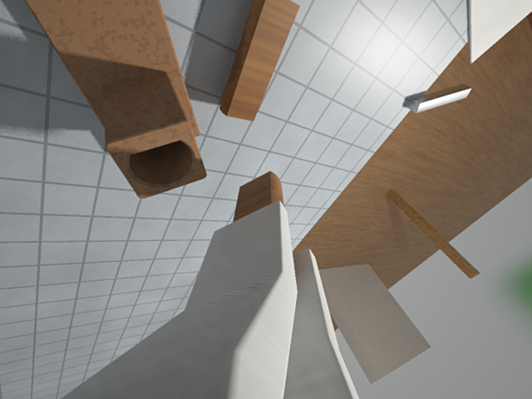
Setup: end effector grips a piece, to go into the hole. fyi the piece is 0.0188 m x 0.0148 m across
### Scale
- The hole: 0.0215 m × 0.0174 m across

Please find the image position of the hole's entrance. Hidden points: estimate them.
(162, 163)
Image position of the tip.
(260, 188)
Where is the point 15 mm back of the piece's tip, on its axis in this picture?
(260, 205)
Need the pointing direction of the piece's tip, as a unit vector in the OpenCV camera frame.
[0.00, -0.48, 0.88]
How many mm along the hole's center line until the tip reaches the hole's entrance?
5.1 mm
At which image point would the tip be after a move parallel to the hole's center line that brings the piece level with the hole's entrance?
(256, 181)
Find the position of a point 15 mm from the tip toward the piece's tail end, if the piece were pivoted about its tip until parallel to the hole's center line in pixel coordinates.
(274, 212)
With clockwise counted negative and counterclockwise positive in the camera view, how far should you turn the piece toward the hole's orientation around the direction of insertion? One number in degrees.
-21°
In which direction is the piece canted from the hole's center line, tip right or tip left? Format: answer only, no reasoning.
right
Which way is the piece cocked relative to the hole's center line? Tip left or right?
right
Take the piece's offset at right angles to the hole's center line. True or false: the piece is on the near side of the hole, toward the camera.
False
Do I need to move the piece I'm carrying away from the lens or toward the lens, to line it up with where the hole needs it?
I need to move it toward the lens.
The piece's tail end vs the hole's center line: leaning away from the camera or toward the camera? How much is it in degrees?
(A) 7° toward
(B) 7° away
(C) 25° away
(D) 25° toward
D
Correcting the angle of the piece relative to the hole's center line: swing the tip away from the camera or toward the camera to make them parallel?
toward
